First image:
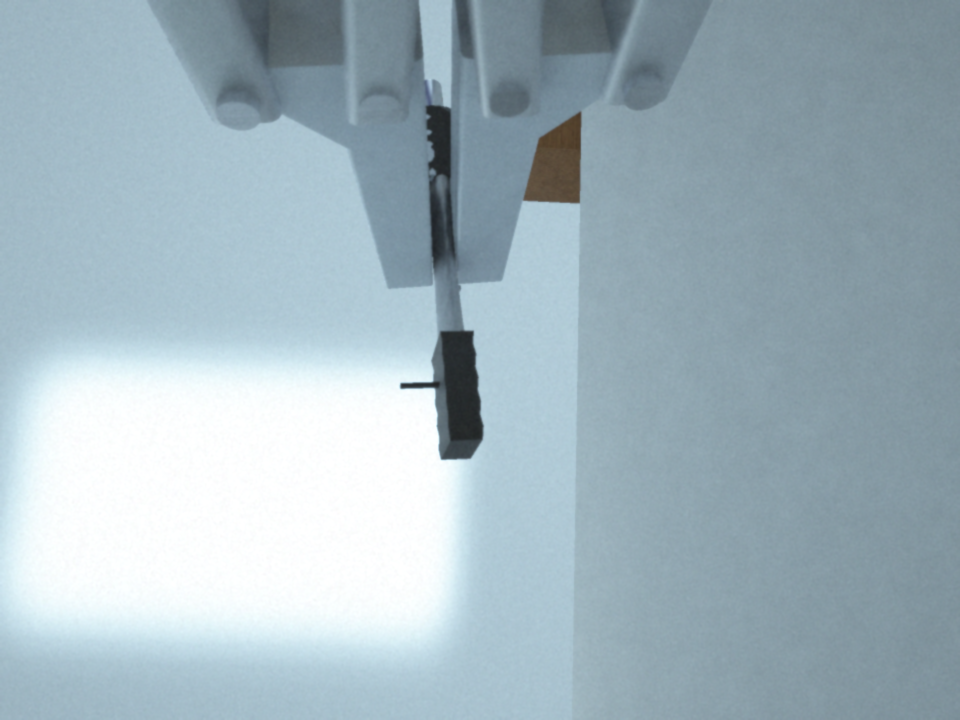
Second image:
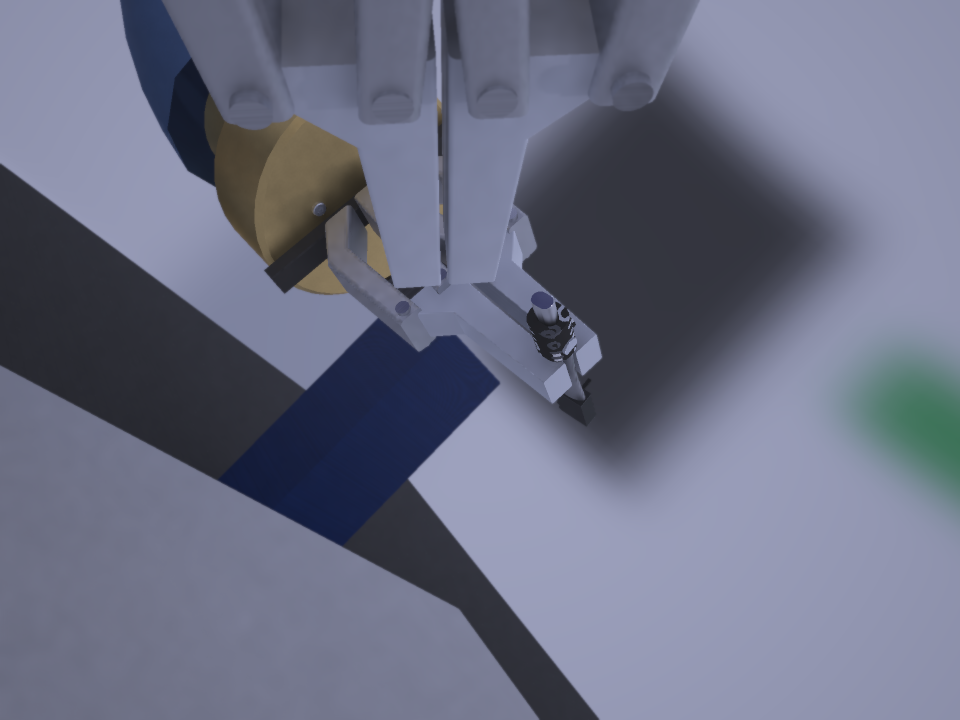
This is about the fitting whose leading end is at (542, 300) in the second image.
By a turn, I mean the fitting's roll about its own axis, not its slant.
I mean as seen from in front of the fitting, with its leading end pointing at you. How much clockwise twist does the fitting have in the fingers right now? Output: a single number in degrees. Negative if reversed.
-8
